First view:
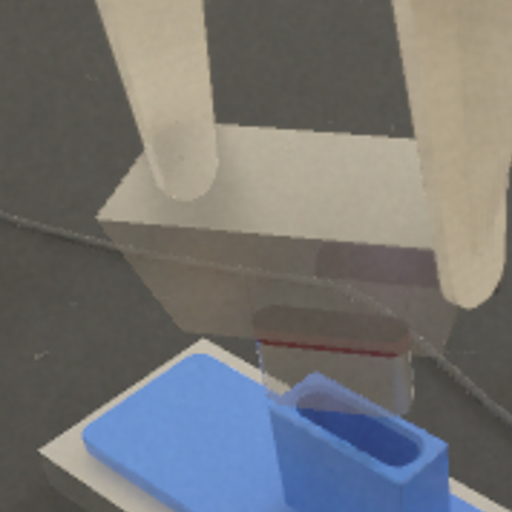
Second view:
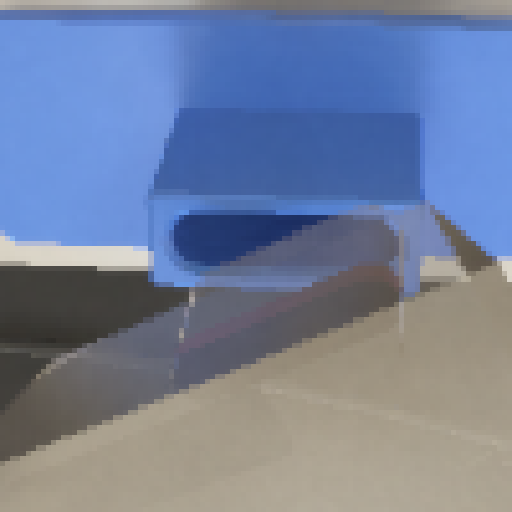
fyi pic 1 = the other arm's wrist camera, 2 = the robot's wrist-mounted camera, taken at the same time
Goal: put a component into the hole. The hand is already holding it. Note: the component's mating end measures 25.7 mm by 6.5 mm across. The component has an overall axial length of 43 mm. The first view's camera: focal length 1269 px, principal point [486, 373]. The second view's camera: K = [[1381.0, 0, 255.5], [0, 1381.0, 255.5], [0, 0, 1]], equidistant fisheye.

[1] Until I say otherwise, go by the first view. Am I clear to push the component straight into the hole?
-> Not yet. Turn the component 28° clockwise, as seen from its rear end. Move the component 2.1 mm to the right. Then push it straight in.

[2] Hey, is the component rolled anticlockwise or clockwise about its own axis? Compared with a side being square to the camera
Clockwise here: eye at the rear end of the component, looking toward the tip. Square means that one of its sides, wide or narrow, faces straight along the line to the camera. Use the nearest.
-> clockwise

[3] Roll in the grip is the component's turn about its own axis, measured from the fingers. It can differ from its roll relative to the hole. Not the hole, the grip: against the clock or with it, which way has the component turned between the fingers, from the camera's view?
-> against

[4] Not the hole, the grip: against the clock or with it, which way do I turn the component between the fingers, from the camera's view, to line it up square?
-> with
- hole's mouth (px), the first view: [355, 424]
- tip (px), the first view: [339, 399]
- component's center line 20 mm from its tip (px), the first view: [327, 306]
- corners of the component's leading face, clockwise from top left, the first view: [276, 380], [413, 394], [405, 419], [266, 404]
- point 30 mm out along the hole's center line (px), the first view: [338, 284]
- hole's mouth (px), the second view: [284, 245]
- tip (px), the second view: [296, 260]
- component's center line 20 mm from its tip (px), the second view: [282, 362]
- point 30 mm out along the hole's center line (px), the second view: [260, 397]
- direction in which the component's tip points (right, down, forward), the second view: [0.09, -0.49, 0.86]
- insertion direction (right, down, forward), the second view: [0.09, -0.49, 0.86]
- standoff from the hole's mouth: 5.8 mm
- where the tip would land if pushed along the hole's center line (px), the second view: [299, 235]
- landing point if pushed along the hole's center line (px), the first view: [343, 424]

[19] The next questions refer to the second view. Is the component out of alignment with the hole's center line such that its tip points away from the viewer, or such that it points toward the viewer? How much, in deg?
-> 0°
